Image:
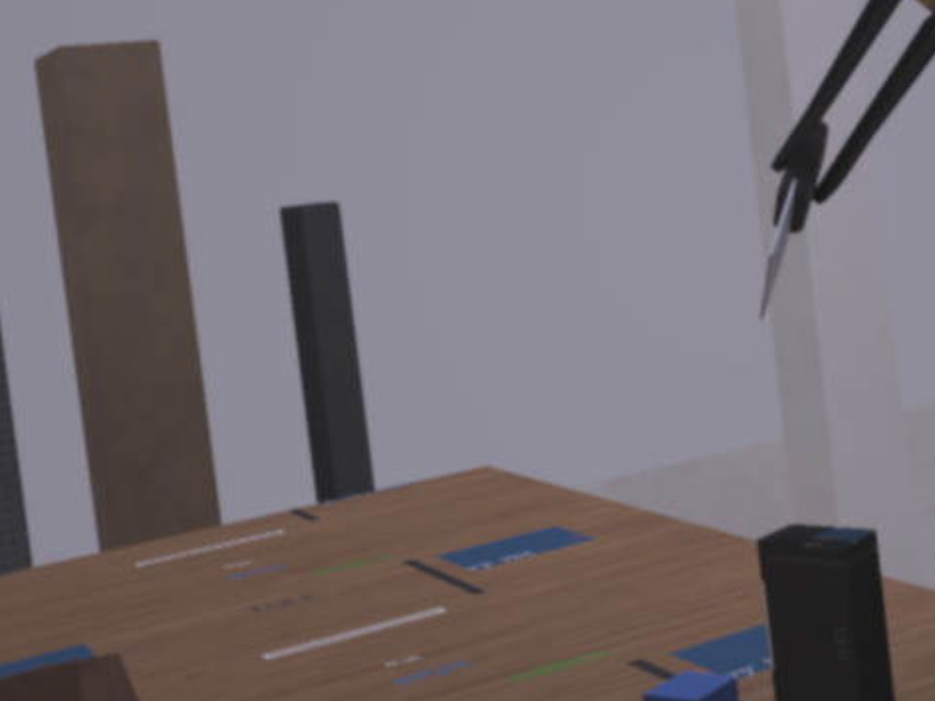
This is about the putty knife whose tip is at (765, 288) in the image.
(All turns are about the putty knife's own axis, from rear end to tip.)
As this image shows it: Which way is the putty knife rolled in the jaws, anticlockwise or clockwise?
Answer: anticlockwise

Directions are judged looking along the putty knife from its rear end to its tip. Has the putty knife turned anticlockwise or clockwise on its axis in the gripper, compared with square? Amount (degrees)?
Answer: clockwise, 30 degrees

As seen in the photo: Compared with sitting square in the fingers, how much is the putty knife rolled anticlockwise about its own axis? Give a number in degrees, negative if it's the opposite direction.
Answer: 30

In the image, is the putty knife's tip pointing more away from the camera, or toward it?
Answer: toward
